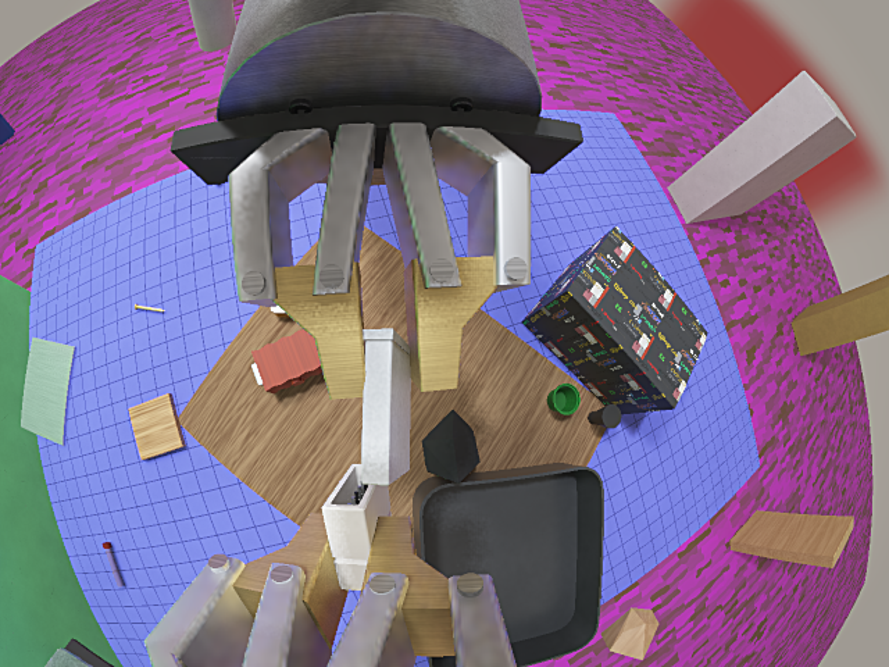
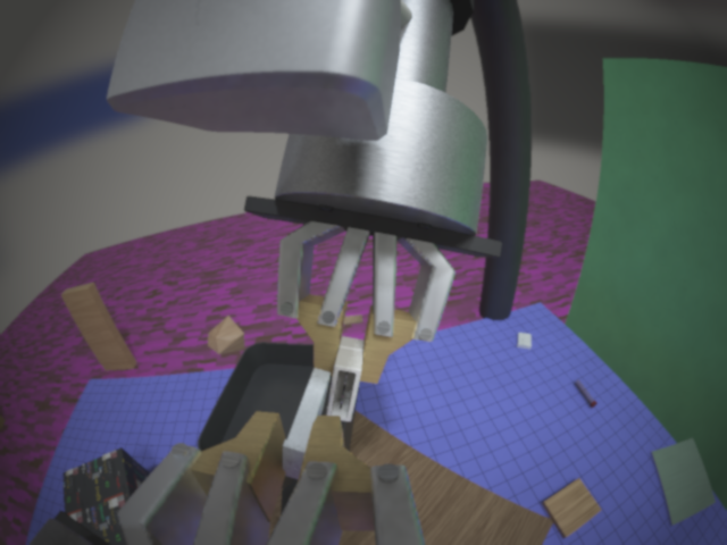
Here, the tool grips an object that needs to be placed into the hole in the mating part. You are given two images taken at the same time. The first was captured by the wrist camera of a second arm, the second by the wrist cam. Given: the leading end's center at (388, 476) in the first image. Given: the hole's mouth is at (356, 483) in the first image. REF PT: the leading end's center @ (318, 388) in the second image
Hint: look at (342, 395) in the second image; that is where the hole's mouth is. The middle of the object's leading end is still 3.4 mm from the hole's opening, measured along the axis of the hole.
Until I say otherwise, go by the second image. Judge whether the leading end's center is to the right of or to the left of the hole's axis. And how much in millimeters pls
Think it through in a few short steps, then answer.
Leading end at (318, 388), hole at (342, 395)
Gap along the axis ≈ 3.4 mm
Pushed straight in, it lands at (320, 383)
Its miss has a component of 24.6 px to the left
Scale that way ≈ 2.85 px/mm
Offset = 24.6 / 2.85 = 8.6 mm
Answer: left, 8.6 mm
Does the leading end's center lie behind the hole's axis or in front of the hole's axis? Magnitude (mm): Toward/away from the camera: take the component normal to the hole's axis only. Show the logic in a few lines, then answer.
The second image: leading end at (318, 388), hole at (342, 395)
The first image: leading end at (388, 476), hole at (356, 483)
Let g be the gap along the axis, d the offset away from the second image's camera, and s the offset to the right in the second image
s ≈ -8.6 mm
In the second image it looks -0.9 mm out along the axis: 0.62 g + 0.79 d + 0.05 s = -0.9
In the first image it looks 0.6 mm out along the axis: 0.91 g + 0.38 d + 0.14 s = 0.6
Solving: g = 3.3 mm, d = -3.2 mm
Answer: in front, 3.2 mm
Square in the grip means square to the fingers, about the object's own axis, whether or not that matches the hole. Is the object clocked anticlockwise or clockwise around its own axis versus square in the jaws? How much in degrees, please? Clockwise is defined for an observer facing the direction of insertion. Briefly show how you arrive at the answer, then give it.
Across its leading end, its midline runs from (311, 386) to (326, 391)
Square in the fingers, that would run from (311, 388) to (326, 389)
So it's rolled about 16° clockwise
Answer: clockwise, 16 deg
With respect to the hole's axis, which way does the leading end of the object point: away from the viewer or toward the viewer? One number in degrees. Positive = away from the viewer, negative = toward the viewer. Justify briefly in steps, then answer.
If it were straight, the object would be seen about 38° from end-on
It's seen about 53° from end-on
Its rear end leans 53 - 38 = 15° away from the viewer, so its leading end points toward the viewer
Answer: -15
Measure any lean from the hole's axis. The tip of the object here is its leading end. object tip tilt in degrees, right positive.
3
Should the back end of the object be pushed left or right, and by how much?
Right, 3°
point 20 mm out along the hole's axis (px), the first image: (346, 399)
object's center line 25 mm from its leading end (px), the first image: (390, 362)
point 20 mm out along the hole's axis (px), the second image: (336, 434)
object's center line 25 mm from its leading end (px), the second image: (297, 451)
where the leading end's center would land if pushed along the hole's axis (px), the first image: (390, 490)
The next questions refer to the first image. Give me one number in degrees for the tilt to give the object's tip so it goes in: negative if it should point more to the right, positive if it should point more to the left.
-8°
